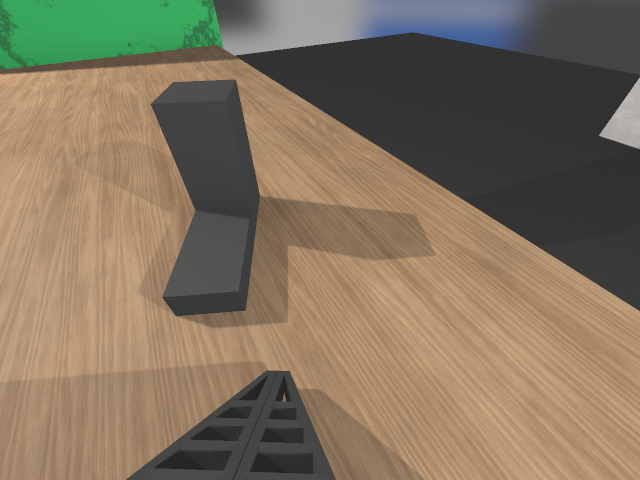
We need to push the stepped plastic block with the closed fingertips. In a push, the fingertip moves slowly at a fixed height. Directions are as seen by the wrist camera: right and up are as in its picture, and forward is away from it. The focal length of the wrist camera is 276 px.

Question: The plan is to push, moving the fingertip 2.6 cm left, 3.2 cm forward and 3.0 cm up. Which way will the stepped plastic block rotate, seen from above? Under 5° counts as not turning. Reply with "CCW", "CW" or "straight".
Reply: straight
